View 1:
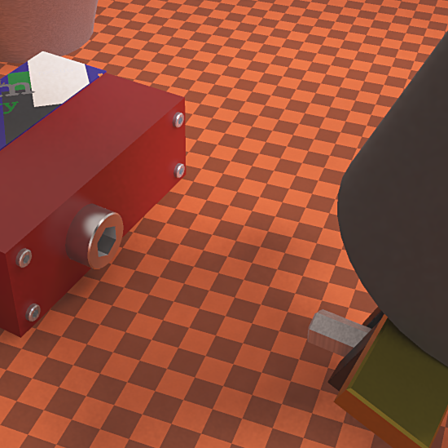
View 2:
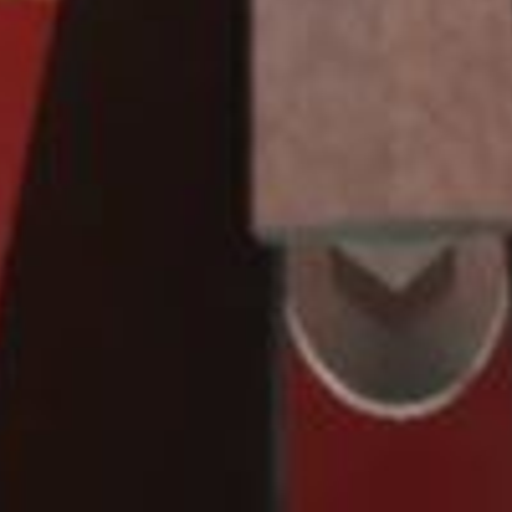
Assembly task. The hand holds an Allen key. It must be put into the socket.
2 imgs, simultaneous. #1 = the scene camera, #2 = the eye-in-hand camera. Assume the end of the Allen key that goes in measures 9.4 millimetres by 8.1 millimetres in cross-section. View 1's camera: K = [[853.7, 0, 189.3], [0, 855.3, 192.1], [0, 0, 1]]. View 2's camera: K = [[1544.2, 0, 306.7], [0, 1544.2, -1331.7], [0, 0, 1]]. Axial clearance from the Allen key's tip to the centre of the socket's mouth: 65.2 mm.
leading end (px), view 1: [313, 324]
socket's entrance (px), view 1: [106, 241]
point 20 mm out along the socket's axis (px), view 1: [165, 265]
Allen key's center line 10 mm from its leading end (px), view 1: [349, 339]
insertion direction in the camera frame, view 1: [-0.86, -0.31, 0.41]
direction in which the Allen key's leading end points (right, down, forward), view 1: [-0.86, -0.31, 0.41]
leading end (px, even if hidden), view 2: [390, 142]
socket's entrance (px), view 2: [393, 237]
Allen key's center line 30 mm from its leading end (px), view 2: [384, 31]
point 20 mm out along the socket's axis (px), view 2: [391, 212]
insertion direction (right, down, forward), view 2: [0.04, 0.75, 0.66]
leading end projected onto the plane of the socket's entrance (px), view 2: [395, 249]
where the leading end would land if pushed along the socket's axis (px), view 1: [106, 240]

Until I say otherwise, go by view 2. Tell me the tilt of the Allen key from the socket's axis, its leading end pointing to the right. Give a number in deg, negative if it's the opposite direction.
0

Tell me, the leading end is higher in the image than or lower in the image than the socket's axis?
lower

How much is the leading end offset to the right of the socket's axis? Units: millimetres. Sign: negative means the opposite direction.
0.1
